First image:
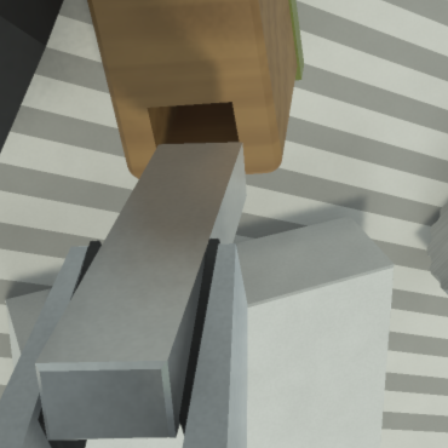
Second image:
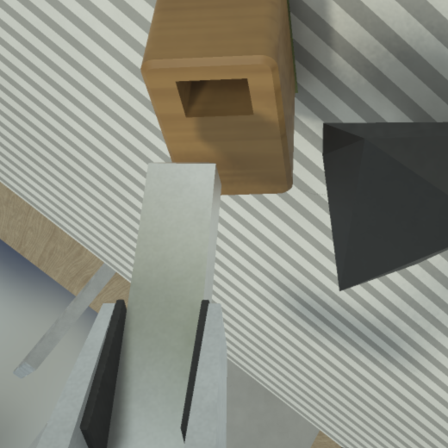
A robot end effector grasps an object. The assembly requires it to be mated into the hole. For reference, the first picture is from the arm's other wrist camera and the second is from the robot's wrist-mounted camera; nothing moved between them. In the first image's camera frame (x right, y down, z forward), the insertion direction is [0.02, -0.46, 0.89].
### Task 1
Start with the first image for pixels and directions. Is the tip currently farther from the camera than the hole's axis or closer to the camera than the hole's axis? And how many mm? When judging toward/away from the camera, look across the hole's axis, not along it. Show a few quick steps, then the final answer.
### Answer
The first image: tip at [203, 168], hole at [194, 131]
The second image: tip at [186, 172], hole at [215, 98]
Let g be the gap along the axis, d the offset away from the first image's camera, and s the offset to the right in the first image
s ≈ 3.9 mm
In the first image it looks 6.3 mm out along the axis: 0.55 g + 0.84 d - 0.01 s = 6.3
In the second image it looks 18.8 mm out along the axis: 0.72 g - 0.69 d - 0.11 s = 18.8
Solving: g = 20.9 mm, d = -6.1 mm
Answer: 6.1 mm closer
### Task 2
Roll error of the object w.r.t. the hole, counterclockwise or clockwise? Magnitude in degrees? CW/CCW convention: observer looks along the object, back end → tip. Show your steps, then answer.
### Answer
Across its tip, its midline runs from [165, 169] to [241, 167]
Matched to the hole, that would run from [166, 171] to [241, 165]
So it's rolled about 3° clockwise
Answer: 3 degrees clockwise
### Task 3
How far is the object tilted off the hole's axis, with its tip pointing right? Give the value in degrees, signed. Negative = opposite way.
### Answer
3
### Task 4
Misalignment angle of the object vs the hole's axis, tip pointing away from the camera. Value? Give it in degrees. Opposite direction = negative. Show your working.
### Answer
Tip at [203, 168]
50 mm back along its center line: [143, 312]
If it were straight, that would be at [147, 361]
The difference has a component of 42.5 px closer to the camera
At about 5.16 px/mm, that's 42.5 / 5.16 = 8.2 mm
Its back end leans asin(8.2 / 50) = 9° that way, so its tip points farther from the camera
Answer: 9
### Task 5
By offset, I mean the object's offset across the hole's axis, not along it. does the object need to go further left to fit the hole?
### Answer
yes
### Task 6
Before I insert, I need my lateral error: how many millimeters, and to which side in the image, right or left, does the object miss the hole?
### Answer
3.9 mm, right
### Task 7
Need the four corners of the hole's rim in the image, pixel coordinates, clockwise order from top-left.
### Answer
[147, 107], [232, 101], [241, 155], [158, 160]
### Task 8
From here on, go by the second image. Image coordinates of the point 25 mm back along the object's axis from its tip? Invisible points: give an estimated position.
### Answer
[175, 268]
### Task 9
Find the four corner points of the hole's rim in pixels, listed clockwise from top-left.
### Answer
[175, 81], [247, 78], [253, 115], [185, 117]
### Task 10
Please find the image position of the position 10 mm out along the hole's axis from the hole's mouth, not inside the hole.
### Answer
[212, 127]
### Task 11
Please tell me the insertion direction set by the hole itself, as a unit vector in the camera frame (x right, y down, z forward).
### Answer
[0.01, -0.78, 0.62]
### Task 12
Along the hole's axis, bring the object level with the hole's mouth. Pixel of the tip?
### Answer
[195, 110]
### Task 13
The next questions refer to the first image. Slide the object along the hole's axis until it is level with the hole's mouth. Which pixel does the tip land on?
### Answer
[219, 113]
